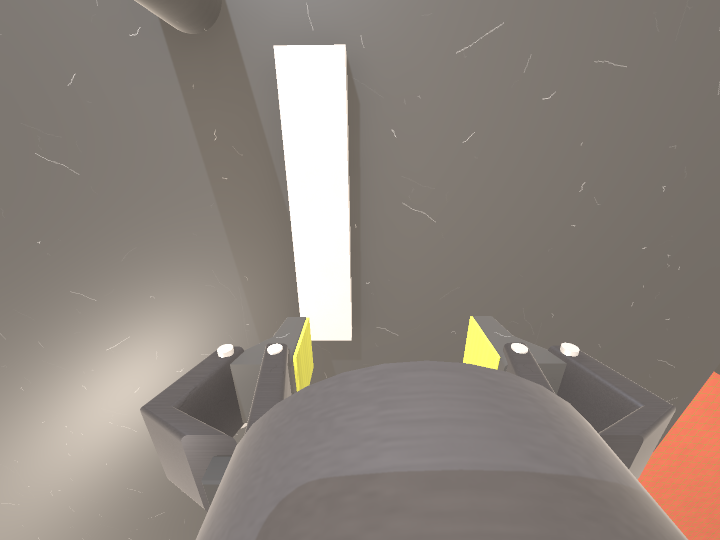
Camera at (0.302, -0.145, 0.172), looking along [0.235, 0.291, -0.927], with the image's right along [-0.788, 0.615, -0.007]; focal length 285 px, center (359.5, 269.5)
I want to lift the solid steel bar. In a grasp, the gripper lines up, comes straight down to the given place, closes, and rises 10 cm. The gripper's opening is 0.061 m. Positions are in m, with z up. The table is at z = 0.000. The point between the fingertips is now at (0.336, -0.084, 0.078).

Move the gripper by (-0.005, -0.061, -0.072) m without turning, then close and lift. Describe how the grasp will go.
It's held firmly, and lifts cleanly.

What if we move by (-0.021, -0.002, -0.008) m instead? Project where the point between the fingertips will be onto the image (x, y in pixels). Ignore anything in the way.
(426, 299)

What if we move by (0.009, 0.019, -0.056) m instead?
(386, 314)
